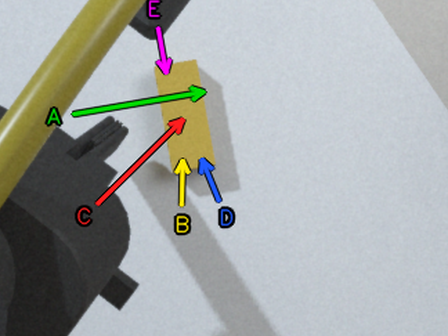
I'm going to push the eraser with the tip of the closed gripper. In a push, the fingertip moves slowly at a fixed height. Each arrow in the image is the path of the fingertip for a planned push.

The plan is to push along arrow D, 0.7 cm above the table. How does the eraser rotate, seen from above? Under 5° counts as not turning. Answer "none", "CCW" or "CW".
none
